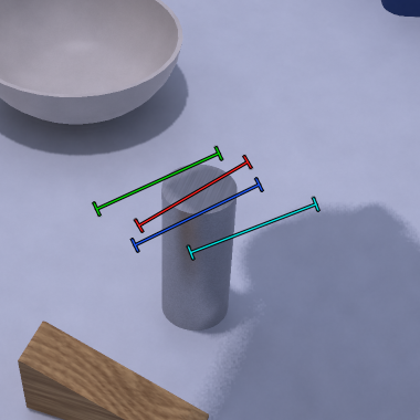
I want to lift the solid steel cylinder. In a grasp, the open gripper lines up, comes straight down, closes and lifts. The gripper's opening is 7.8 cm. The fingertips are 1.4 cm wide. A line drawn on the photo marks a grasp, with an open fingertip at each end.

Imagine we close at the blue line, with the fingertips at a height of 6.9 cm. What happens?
It's held firmly, and lifts cleanly.
